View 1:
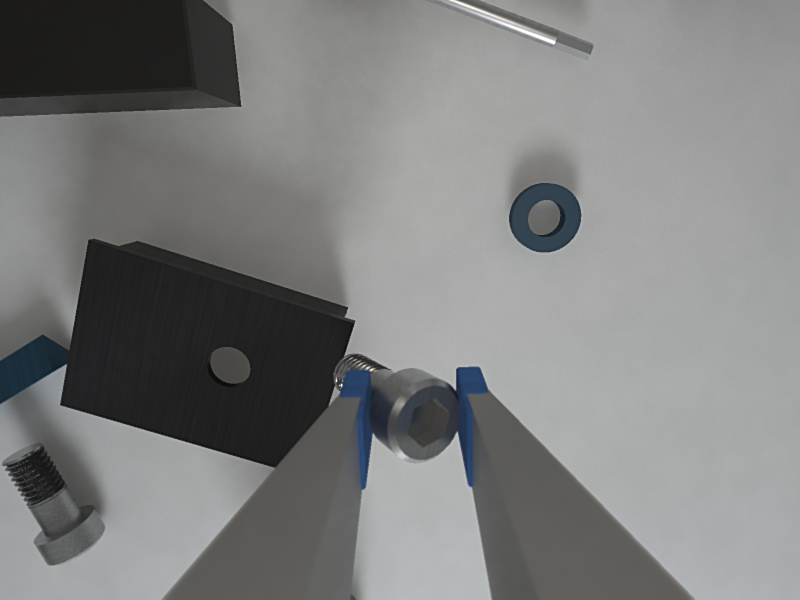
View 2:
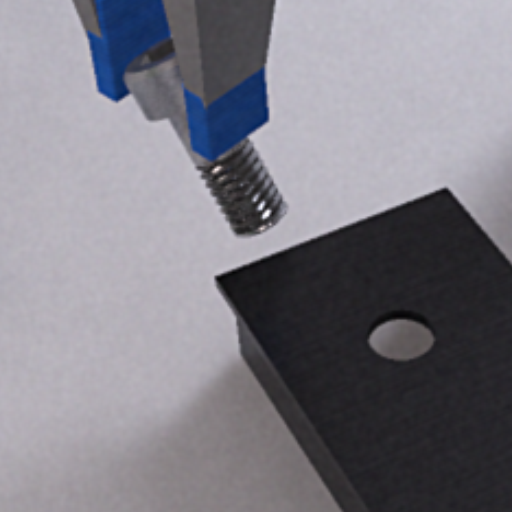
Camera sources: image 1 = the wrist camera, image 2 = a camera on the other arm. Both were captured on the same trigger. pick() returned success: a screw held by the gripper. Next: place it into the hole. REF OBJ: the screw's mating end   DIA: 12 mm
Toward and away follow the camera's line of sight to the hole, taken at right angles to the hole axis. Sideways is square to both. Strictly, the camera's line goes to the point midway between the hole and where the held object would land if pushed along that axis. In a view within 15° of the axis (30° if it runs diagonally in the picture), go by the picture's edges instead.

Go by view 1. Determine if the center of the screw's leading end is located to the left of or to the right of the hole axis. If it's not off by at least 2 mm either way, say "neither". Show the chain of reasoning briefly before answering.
Tip at (352, 373), hole at (228, 367)
Gap along the axis ≈ 5.6 mm
Pushed straight in, it lands at (354, 365)
Its miss has a component of 108.3 px to the right
Scale that way ≈ 3.57 px/mm
Offset = 108.3 / 3.57 = 30.3 mm
=> Right

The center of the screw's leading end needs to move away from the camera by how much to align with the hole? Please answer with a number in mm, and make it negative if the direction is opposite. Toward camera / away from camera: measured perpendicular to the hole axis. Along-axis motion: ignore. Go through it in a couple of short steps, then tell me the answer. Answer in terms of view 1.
View 1: tip at (352, 373), hole at (228, 367)
View 2: tip at (261, 221), hole at (401, 334)
Let g be the gap along the axis, d the offset away from view 1's camera, and s the offset to the right in view 1
s ≈ 30.4 mm
In view 1 it looks -18.9 mm out along the axis: 0.48 g + 0.86 d - 0.18 s = -18.9
In view 2 it looks 21.7 mm out along the axis: 0.67 g + 0.2 d + 0.72 s = 21.7
Solving: g = 5.3 mm, d = -18.5 mm
=> +18.5

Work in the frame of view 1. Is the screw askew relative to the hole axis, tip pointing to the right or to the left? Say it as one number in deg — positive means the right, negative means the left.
-24

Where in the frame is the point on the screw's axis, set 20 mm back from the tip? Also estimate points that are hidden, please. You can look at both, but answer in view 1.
(388, 396)

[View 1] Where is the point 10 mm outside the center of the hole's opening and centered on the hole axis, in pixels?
(215, 381)

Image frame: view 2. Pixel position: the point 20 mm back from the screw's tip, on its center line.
(211, 132)

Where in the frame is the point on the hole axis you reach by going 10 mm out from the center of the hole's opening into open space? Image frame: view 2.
(401, 297)

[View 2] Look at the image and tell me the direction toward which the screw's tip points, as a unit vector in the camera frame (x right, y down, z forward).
[0.42, 0.81, 0.41]

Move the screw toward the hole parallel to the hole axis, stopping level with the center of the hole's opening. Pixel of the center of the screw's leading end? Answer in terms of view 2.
(263, 242)

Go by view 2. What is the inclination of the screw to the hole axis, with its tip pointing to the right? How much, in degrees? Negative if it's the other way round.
+23
